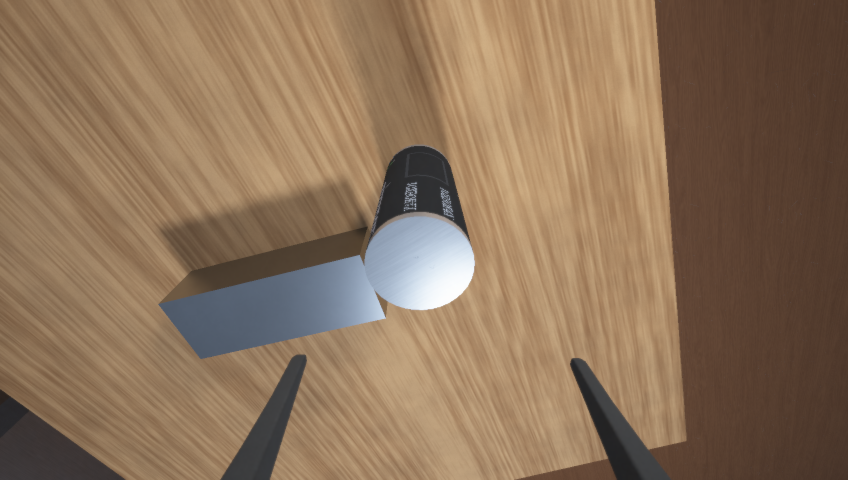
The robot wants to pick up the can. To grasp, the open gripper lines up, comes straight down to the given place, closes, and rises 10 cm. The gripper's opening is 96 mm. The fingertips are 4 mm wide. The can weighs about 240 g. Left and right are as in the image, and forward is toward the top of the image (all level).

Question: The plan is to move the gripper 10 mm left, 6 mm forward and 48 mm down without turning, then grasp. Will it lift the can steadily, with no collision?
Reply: No.

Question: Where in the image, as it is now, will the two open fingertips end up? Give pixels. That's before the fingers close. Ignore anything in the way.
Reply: (309, 270) and (514, 274)

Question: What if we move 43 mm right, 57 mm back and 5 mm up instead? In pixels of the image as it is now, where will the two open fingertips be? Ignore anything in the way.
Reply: (425, 465) and (649, 466)

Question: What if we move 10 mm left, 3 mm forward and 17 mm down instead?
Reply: (290, 319) and (530, 323)
